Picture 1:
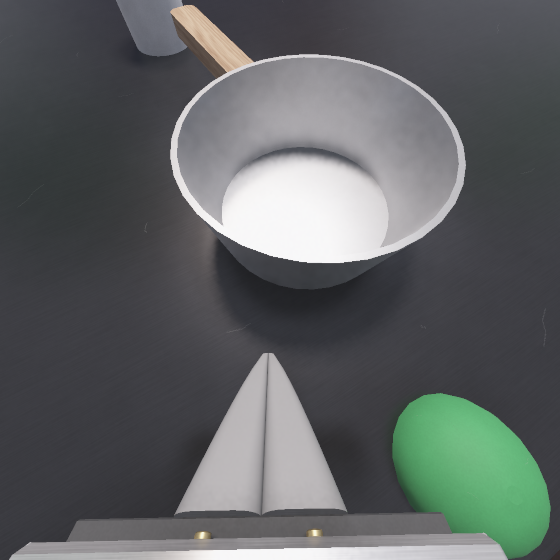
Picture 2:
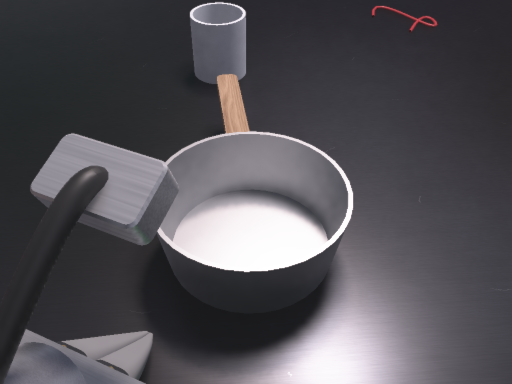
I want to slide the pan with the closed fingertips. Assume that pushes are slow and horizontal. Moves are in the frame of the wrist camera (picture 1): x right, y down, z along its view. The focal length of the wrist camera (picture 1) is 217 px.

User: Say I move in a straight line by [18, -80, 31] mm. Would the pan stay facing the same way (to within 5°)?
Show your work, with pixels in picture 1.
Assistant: The push goes from [268, 355] to [294, 237].
In picture 1, it goes mostly up.
The center of mass is at [302, 182]. Projected to the push's height, it's at [300, 199].
The push's line passes through the center of mass.
Pushing up, through the center of mass, slides it with almost no turn.
Answer: Yes.
